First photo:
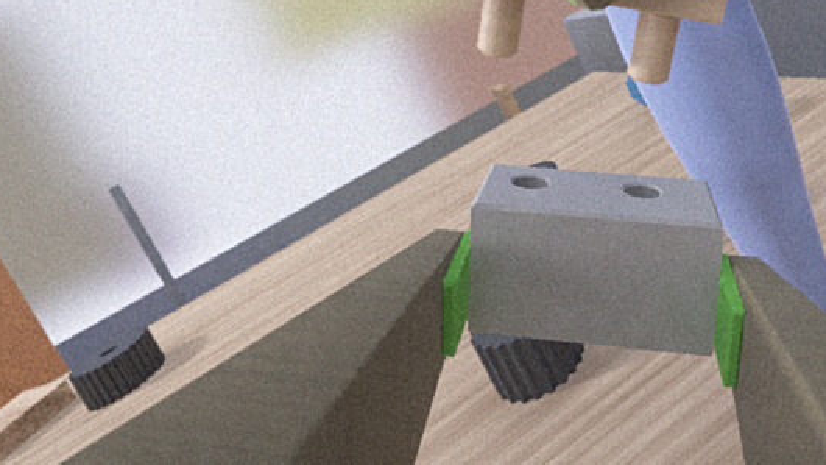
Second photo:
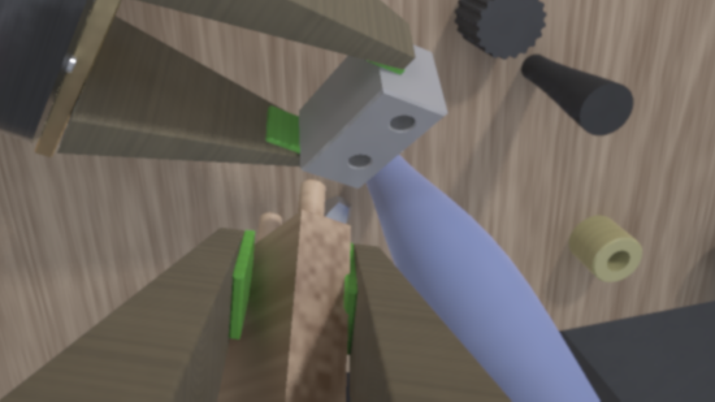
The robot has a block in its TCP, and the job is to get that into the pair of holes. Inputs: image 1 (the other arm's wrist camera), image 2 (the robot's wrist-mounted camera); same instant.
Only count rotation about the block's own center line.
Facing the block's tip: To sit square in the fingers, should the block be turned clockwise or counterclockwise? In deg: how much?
clockwise, 26 deg

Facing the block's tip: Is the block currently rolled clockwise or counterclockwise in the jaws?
counterclockwise
